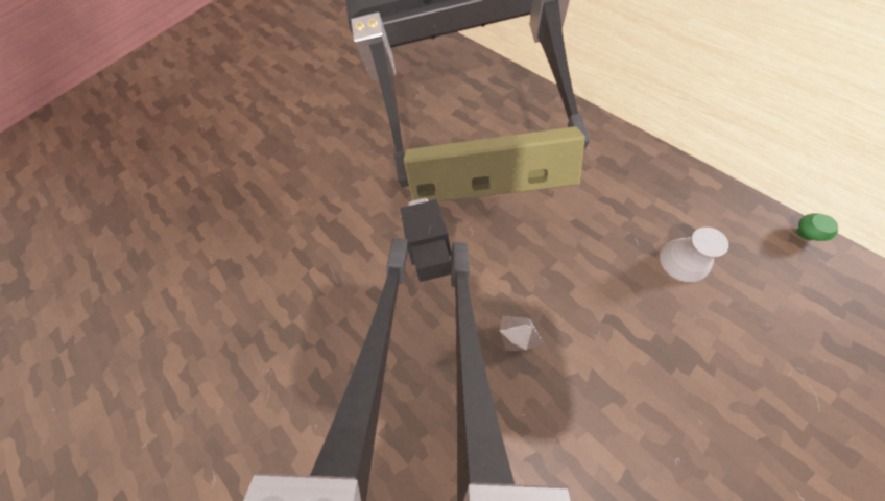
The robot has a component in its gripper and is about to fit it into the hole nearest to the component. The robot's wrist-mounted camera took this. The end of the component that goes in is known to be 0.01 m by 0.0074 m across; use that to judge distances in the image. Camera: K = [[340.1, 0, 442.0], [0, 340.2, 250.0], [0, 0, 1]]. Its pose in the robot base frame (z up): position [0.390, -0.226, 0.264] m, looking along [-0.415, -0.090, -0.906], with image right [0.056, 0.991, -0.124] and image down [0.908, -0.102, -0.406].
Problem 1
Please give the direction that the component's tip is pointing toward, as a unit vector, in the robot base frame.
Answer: [-0.88, -0.18, -0.44]

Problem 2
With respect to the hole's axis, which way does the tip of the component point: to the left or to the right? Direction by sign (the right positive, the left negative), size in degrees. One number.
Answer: -11

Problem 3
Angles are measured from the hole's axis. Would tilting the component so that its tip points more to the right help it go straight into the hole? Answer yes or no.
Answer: yes

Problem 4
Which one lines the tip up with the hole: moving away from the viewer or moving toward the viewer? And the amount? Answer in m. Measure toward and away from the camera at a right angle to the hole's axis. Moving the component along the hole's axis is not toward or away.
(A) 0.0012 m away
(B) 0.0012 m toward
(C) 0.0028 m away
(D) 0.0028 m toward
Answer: C

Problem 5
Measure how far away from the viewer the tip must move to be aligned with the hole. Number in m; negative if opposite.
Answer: 0.0028

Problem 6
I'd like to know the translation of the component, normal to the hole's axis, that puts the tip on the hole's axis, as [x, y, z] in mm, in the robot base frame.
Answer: [1.7, 1.9, -3.0]

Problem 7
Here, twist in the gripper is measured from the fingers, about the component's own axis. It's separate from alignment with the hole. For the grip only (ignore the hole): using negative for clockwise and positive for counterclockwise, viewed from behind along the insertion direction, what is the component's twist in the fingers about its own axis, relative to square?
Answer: 14°

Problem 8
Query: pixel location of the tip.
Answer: (418, 206)

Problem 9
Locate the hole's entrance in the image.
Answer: (426, 190)

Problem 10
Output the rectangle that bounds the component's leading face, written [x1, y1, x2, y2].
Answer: [407, 197, 429, 214]

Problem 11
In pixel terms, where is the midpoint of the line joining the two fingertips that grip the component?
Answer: (429, 248)

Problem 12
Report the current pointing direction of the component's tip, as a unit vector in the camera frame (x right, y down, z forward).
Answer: [-0.18, -0.60, 0.78]

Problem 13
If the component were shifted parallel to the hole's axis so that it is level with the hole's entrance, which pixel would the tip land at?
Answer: (421, 184)

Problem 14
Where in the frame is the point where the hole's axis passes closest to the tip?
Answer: (423, 212)
